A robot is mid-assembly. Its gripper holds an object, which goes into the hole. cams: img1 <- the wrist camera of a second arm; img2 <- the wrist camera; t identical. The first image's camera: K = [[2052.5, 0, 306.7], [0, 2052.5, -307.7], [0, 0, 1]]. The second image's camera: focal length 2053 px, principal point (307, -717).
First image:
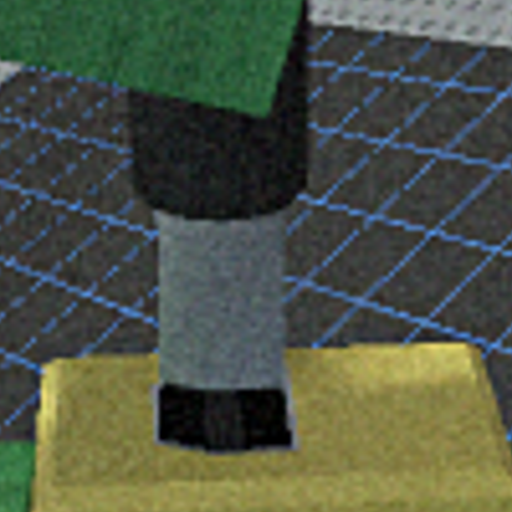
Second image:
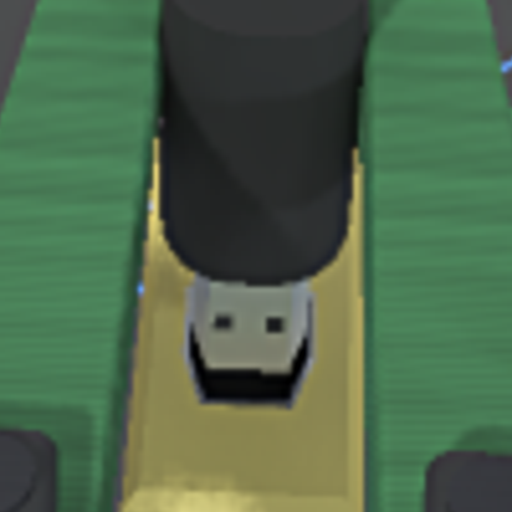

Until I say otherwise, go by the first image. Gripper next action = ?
It's lined up and straight, so push it straight in.
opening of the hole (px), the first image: (223, 411)
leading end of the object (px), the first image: (219, 357)
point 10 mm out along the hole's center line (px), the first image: (223, 261)
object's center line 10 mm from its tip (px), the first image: (218, 206)
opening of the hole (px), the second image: (248, 346)
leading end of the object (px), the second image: (249, 320)
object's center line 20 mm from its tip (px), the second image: (258, 142)
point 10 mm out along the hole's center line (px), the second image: (253, 263)
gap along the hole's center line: 3.6 mm
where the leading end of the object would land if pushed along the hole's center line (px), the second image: (247, 349)
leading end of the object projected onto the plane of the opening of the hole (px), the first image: (219, 410)
